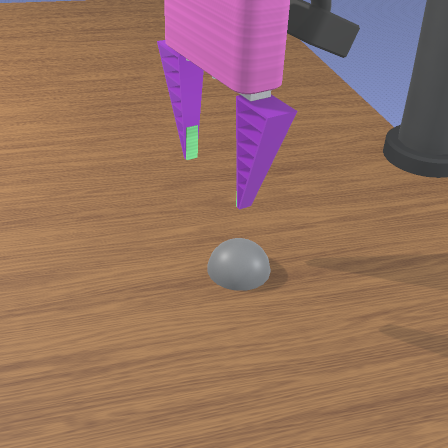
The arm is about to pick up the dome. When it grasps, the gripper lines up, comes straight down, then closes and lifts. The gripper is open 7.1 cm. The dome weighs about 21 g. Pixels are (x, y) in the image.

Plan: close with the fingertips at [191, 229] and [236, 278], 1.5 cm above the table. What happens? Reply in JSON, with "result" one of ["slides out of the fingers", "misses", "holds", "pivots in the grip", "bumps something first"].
{"result": "slides out of the fingers"}
